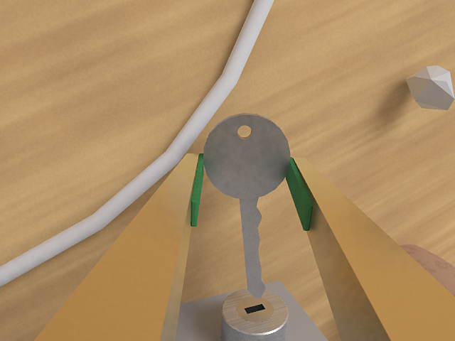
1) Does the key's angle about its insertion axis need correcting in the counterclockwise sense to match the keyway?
Yes.
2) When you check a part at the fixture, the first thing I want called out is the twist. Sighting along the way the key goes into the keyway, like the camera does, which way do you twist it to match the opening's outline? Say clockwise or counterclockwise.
counterclockwise
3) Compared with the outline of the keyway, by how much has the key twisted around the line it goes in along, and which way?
Clockwise, 20.6°.
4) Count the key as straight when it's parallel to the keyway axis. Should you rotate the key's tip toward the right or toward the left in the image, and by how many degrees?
Toward the left, 6.6°
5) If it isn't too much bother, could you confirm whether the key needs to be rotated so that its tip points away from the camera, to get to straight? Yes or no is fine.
Yes
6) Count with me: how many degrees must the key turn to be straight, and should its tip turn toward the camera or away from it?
4.4 degrees, away from the camera.
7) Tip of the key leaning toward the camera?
Yes
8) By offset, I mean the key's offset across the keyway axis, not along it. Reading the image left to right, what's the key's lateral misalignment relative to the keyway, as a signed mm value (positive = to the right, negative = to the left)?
+0.7 mm
